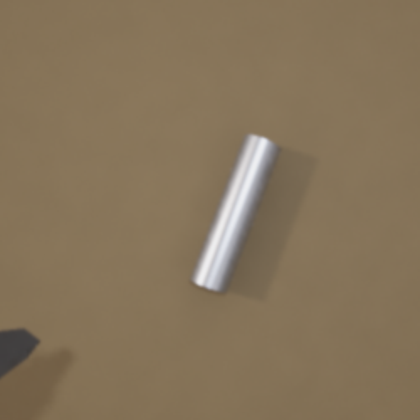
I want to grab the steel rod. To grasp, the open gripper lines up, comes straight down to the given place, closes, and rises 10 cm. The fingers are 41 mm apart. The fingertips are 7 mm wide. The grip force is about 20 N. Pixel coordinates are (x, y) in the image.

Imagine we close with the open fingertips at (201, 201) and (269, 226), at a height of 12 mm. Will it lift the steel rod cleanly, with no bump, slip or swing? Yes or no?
Yes
